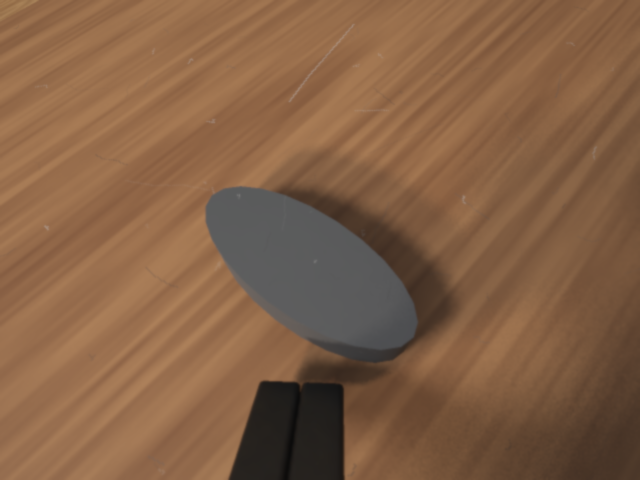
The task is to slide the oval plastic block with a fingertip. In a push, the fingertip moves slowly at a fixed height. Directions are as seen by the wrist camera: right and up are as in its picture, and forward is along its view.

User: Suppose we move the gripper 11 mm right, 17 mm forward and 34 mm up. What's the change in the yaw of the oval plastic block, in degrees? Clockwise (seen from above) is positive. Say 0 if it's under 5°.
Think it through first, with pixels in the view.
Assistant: The push goes from (301, 398) to (336, 279).
In the view, it goes mostly up.
The center of mass is at (305, 271).
The push's line passes right of the center of mass.
Pushing up, right of the center of mass, turns it counterclockwise.
Answer: -31

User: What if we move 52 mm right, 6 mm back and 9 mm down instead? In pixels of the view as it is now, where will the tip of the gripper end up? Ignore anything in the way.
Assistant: (486, 438)

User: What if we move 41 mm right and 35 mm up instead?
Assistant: (440, 281)
